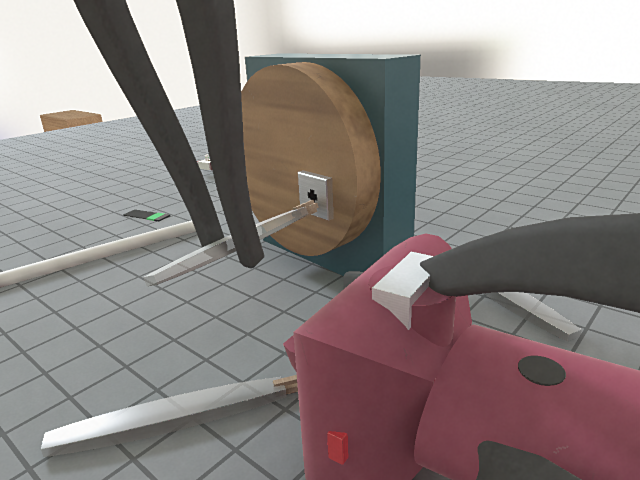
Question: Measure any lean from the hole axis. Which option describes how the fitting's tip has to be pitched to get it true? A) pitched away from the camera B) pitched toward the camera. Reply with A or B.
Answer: B
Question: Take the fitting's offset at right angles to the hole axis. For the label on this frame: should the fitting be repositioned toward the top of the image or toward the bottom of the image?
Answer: Top
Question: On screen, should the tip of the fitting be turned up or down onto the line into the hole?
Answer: down
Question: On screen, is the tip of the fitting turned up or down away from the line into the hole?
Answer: up
